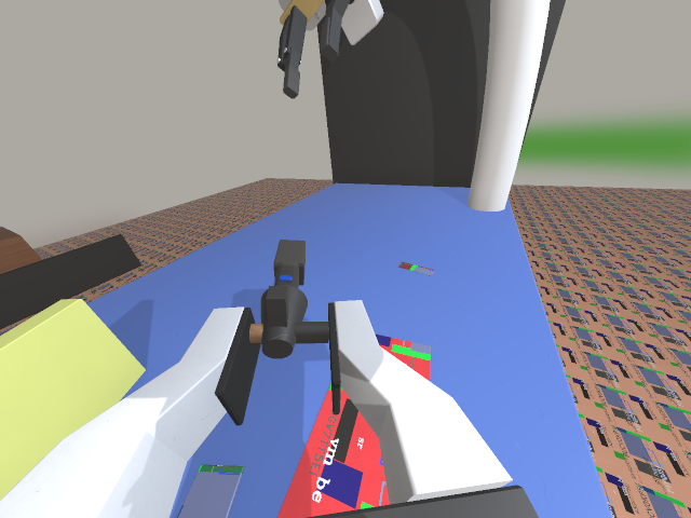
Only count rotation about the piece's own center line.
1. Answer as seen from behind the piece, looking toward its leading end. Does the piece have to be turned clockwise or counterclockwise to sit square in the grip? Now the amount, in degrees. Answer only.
counterclockwise, 5 degrees

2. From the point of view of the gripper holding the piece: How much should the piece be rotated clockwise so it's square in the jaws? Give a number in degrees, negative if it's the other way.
-5
